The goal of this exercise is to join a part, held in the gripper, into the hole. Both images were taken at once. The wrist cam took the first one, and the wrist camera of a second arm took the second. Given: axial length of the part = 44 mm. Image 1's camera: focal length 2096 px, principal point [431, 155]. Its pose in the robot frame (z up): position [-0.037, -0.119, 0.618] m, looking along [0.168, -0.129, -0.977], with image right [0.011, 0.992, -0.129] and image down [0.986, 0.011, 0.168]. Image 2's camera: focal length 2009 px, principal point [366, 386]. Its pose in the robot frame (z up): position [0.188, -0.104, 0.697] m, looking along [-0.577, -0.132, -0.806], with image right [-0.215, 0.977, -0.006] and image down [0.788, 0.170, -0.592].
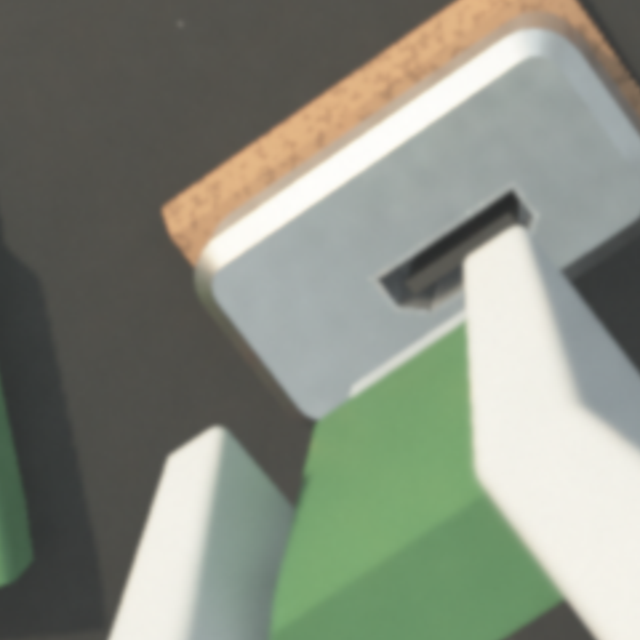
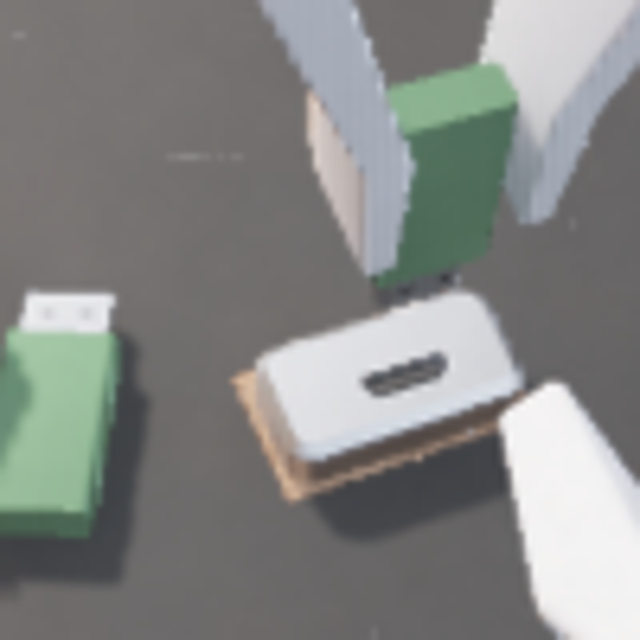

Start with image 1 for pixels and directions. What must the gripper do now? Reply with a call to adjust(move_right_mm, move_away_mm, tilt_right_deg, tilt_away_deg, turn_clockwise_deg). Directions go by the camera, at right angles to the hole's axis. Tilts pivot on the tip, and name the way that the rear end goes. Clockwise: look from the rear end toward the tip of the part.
adjust(-0.2, 0.0, -2, 2, 0)
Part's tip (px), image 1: [445, 357]
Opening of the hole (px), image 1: [461, 256]
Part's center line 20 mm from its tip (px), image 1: [437, 454]
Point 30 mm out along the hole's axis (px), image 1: [438, 379]
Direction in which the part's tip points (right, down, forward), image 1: [0.03, -0.23, 0.97]
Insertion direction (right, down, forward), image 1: [0.07, -0.25, 0.97]
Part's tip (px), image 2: [416, 288]
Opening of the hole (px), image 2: [406, 376]
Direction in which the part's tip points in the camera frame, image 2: [-0.08, 0.53, 0.85]
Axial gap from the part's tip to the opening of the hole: 25 mm
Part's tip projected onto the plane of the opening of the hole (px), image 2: [407, 376]
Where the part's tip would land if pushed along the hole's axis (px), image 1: [463, 257]
